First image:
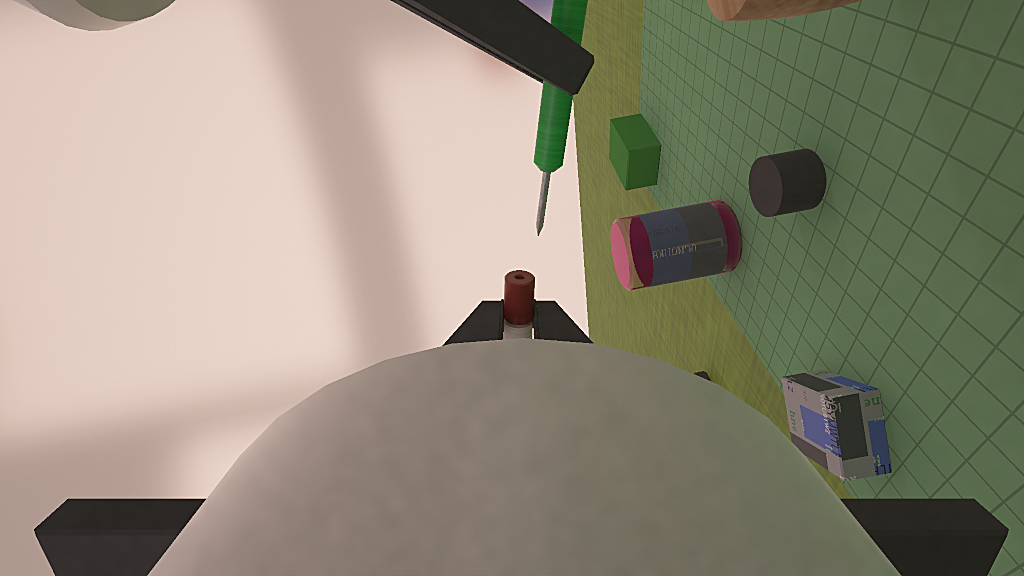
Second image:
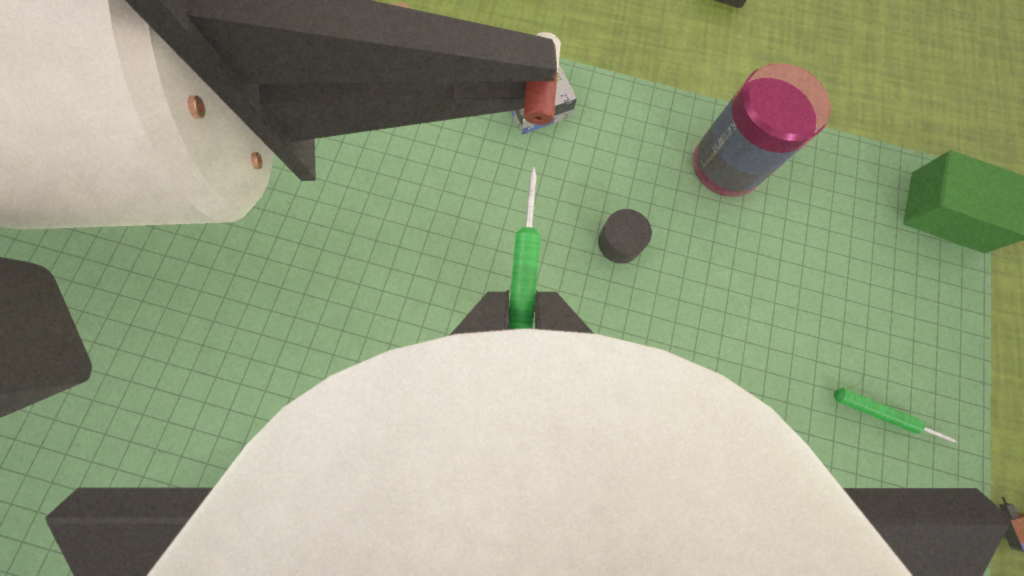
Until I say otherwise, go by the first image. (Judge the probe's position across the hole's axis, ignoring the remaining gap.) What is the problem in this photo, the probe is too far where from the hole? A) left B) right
B
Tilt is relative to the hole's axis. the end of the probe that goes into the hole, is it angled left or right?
left
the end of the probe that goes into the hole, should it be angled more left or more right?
right
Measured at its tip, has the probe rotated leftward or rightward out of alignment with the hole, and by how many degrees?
Leftward, 5°
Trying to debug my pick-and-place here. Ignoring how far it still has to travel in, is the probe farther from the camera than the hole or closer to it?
Farther
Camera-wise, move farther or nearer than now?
Nearer
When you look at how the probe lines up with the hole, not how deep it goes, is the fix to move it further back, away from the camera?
No
